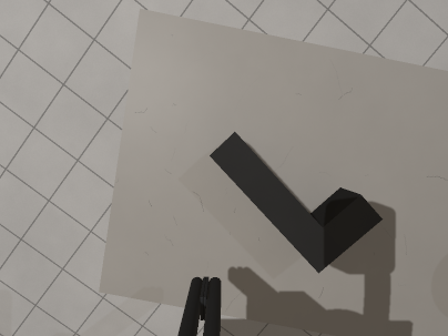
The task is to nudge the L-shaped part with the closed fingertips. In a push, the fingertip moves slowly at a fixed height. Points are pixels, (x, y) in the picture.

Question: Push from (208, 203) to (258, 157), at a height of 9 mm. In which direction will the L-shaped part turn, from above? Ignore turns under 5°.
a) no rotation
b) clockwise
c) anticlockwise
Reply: b
